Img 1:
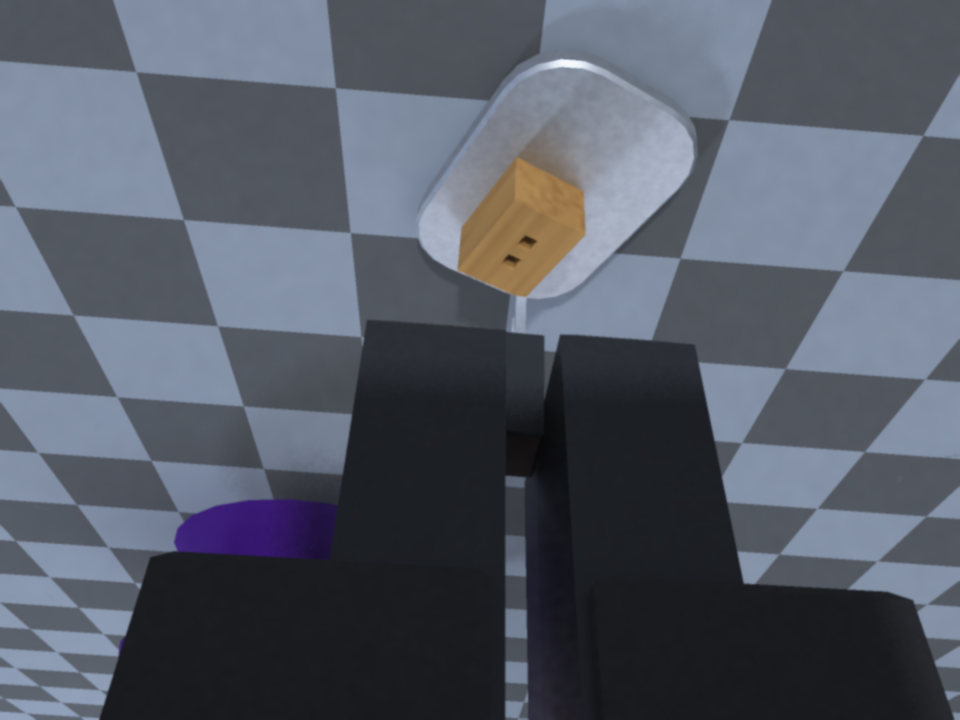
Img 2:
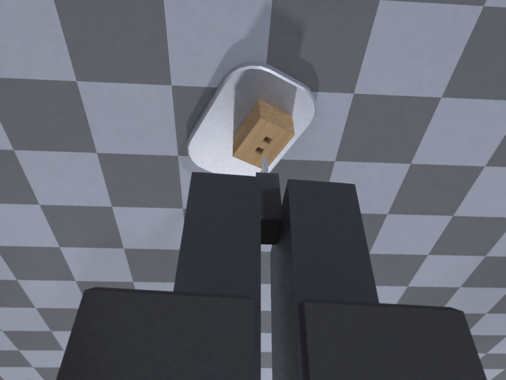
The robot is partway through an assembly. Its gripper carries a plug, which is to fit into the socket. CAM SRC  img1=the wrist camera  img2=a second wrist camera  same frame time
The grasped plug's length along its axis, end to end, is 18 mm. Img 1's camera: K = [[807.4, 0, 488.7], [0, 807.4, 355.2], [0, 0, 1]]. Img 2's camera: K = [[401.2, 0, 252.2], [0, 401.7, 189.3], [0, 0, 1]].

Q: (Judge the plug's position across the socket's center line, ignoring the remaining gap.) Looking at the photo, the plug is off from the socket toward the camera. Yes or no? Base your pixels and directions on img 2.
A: Yes
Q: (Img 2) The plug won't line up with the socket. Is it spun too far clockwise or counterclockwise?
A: It's spun 25° too far counterclockwise.
